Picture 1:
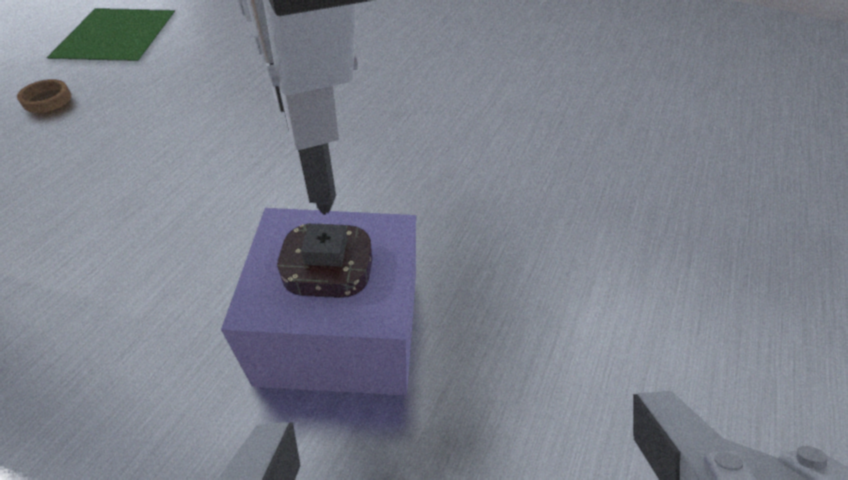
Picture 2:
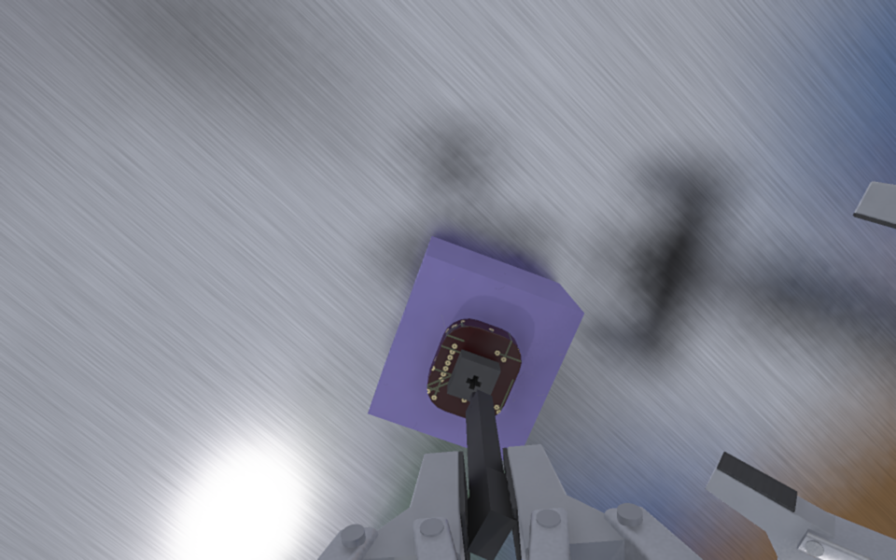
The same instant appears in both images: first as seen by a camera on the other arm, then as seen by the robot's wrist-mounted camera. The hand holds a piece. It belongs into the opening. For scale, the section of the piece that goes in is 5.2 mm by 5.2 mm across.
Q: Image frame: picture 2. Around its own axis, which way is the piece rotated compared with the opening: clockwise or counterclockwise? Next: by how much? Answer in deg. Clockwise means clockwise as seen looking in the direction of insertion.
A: Clockwise, 5 deg
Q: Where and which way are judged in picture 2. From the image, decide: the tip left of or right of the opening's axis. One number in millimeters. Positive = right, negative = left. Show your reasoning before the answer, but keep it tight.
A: Tip at (477, 394), opening at (473, 382)
Gap along the axis ≈ 14.1 mm
Pushed straight in, it lands at (476, 376)
Its miss has a component of 2.7 px right
Scale that way ≈ 2.82 px/mm
Offset = 2.7 / 2.82 = 1.0 mm
Answer: 1.0
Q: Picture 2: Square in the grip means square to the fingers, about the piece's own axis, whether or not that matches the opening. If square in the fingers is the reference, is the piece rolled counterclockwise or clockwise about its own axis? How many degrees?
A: Clockwise, 31 deg
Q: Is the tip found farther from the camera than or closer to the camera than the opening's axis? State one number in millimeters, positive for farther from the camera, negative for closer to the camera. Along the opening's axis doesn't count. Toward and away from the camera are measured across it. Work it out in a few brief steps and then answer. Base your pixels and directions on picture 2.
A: Picture 2: tip at (477, 394), opening at (473, 382)
Picture 1: tip at (325, 212), opening at (323, 237)
Let g be the gap along the axis, d the offset away from picture 2's camera, and s the offset to the right in picture 2
s ≈ 1.0 mm
In picture 2 it looks 3.9 mm out along the axis: 0.42 g + 0.91 d - 0.01 s = 3.9
In picture 1 it looks 9.0 mm out along the axis: 0.67 g - 0.1 d - 0.73 s = 9.0
Solving: g = 14.2 mm, d = -2.3 mm
Answer: -2.3
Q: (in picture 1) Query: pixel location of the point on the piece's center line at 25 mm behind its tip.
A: (315, 159)
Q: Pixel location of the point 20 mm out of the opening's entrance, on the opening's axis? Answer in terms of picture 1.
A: (316, 200)
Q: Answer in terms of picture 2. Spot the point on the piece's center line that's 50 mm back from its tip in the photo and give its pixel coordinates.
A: (487, 490)
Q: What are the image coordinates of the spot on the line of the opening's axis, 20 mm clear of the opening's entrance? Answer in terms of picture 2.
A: (476, 409)
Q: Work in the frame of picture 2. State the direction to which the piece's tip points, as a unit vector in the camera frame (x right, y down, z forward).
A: [0.02, -0.23, 0.97]
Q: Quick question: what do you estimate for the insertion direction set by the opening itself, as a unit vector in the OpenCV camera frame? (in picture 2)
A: [0.02, -0.23, 0.97]
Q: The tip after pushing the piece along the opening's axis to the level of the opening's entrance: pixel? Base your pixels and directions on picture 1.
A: (330, 238)
